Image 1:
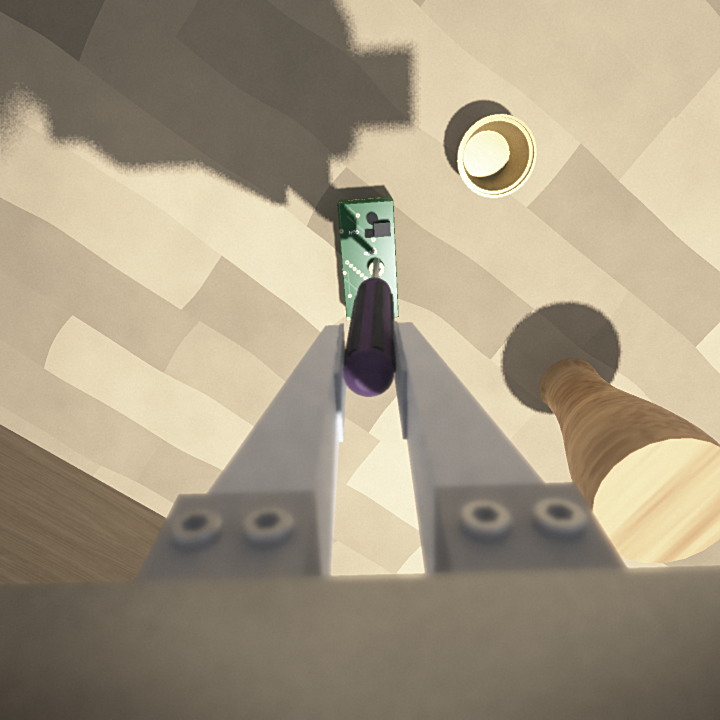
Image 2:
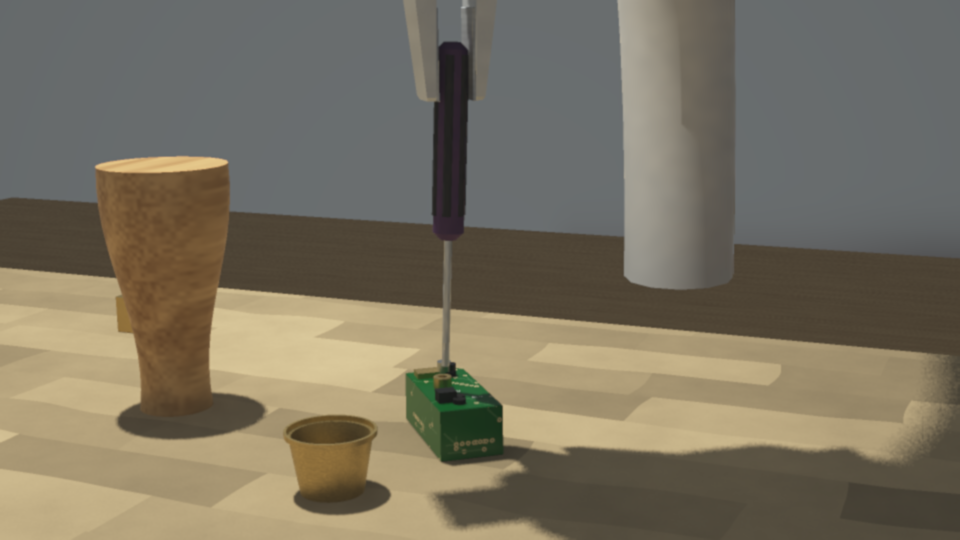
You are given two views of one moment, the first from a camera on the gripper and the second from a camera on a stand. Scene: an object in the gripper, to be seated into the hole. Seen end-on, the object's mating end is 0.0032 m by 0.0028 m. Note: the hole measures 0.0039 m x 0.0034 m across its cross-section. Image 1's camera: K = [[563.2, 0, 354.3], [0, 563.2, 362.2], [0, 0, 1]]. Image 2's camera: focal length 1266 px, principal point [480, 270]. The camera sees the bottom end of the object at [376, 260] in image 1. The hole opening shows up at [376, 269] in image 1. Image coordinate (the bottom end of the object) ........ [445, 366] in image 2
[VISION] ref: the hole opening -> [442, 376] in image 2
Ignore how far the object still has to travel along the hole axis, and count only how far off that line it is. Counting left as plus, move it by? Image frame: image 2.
1.3 mm
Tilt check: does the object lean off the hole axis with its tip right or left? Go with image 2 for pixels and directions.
left
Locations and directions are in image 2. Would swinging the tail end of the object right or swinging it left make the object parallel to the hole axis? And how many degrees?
2.0 degrees left
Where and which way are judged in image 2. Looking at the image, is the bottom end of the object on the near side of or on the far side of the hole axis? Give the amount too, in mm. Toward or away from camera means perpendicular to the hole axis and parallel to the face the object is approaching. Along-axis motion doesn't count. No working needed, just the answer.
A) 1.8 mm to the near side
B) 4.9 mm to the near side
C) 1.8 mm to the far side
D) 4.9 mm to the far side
B
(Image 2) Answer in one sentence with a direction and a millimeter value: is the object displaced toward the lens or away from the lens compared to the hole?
It is displaced 4.9 mm toward the lens.
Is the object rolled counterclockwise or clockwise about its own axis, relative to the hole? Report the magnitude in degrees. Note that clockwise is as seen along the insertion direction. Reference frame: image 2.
Hard to tell from this view: somewhere between 11.0 degrees clockwise and 24.0 degrees counterclockwise. I'd look again from closer, or from another side.
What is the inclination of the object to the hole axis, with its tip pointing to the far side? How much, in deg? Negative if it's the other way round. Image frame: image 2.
-1.5
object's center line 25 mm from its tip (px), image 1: [375, 274]
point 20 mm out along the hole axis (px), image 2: [441, 329]
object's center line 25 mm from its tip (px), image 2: [446, 306]
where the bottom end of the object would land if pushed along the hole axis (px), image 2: [445, 379]
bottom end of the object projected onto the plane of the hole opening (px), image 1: [376, 258]
